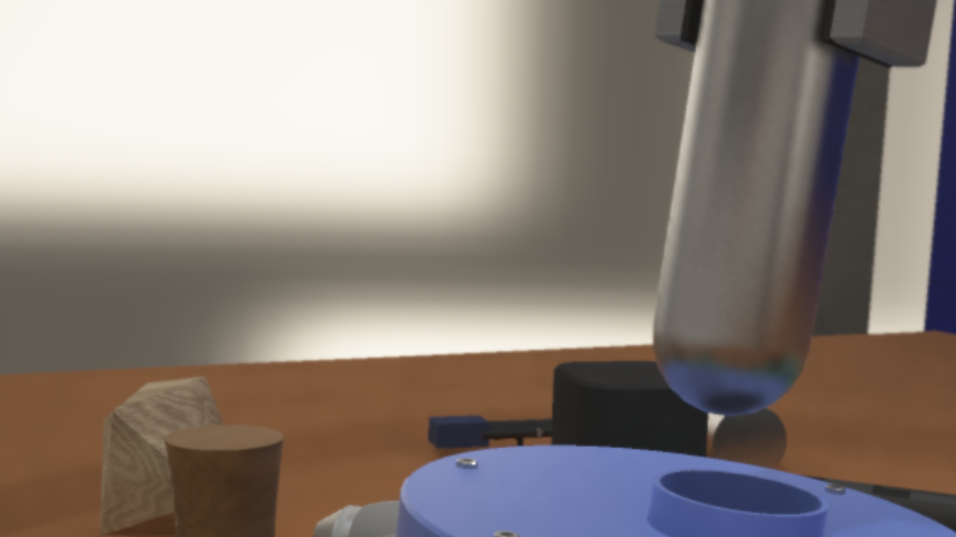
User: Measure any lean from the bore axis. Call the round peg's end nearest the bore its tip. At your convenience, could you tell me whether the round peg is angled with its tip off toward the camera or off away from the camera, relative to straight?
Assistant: Toward
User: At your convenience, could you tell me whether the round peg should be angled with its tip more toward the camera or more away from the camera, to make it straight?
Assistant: Away
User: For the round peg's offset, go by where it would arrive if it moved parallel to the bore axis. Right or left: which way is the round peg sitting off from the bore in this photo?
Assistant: left
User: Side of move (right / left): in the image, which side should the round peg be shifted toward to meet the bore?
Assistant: Right
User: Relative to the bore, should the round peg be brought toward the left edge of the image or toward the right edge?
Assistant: It should be brought toward the right edge.
